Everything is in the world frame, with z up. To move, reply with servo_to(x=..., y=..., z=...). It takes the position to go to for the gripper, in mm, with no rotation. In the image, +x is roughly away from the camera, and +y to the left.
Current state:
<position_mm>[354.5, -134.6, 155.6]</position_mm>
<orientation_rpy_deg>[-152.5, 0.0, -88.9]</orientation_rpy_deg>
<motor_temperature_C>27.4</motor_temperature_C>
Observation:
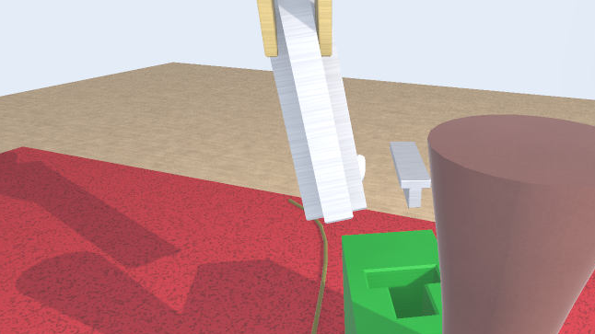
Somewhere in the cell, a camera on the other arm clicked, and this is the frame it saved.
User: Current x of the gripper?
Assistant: 354.5
